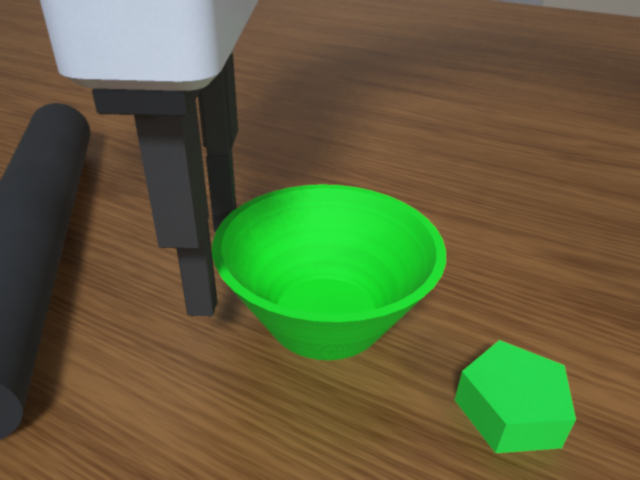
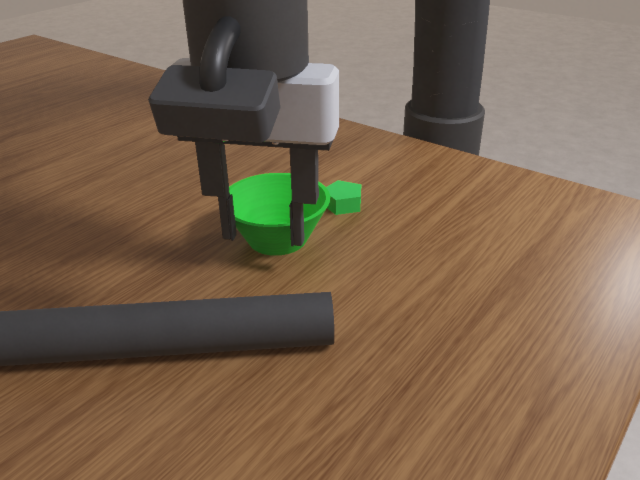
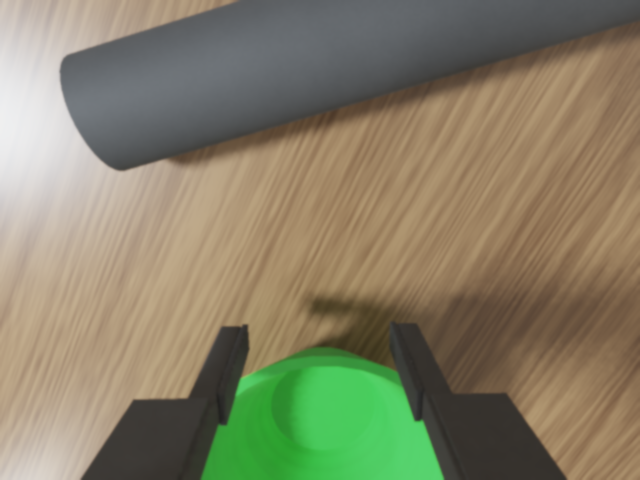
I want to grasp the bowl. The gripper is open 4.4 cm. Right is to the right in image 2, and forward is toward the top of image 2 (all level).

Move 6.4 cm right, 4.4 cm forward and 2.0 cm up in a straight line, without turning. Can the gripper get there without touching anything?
No
